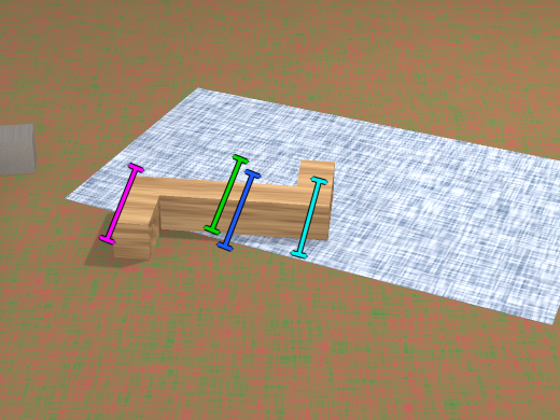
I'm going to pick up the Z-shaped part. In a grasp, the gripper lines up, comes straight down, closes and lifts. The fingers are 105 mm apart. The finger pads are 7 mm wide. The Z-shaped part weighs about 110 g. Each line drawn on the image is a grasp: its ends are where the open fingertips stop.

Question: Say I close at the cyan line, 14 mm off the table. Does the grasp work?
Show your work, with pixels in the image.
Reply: Open fingertips: (298, 254) and (319, 180)
Way in: a finger hits the Z-shaped part at (315, 162).
Answer: No.
